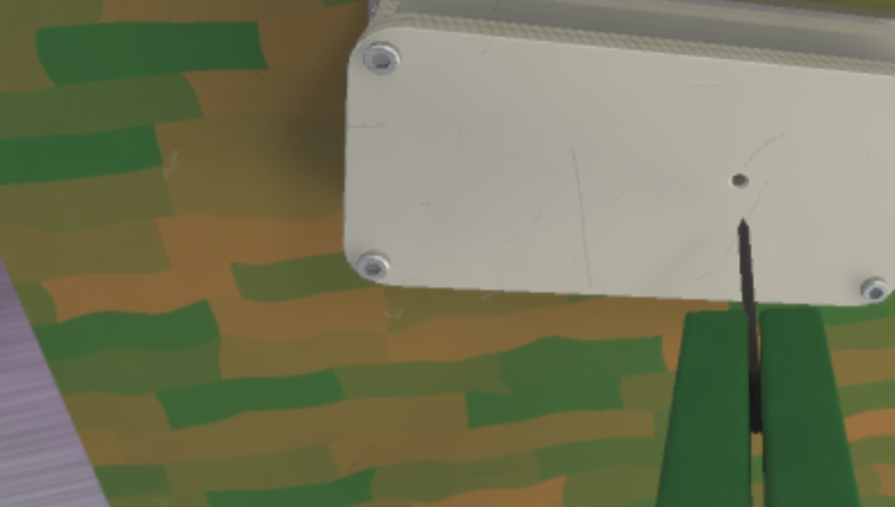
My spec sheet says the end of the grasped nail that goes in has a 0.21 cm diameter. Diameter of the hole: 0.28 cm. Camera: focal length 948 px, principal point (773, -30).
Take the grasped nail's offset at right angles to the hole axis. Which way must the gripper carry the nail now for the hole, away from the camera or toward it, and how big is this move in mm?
Toward the camera, 3.1 mm.
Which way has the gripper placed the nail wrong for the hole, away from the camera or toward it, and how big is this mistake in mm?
Away from the camera, 3.1 mm.
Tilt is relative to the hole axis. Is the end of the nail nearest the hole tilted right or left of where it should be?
right
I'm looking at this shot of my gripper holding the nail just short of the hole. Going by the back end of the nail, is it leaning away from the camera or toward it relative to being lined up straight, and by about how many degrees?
Toward the camera, 4°
